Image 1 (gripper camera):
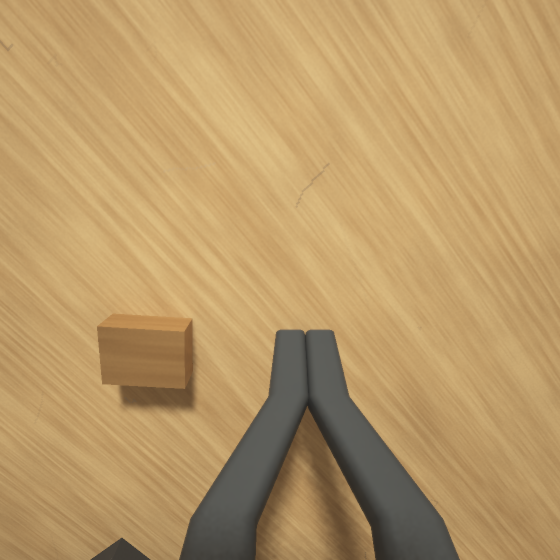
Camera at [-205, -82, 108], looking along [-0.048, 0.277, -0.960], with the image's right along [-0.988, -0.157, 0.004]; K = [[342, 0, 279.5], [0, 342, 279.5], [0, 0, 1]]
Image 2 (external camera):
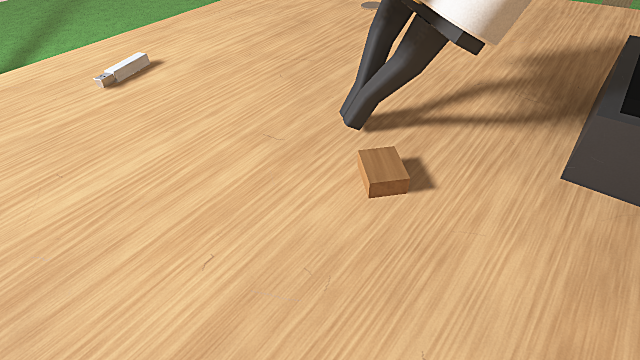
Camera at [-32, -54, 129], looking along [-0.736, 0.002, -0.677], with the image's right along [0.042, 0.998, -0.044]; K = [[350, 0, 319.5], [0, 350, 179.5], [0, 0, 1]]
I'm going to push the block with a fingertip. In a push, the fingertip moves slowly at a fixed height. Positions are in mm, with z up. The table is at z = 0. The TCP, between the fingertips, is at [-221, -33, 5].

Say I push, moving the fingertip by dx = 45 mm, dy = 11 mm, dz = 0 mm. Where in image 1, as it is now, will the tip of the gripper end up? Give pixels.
[166, 349]

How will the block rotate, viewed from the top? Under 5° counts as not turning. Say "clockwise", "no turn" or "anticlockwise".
no turn
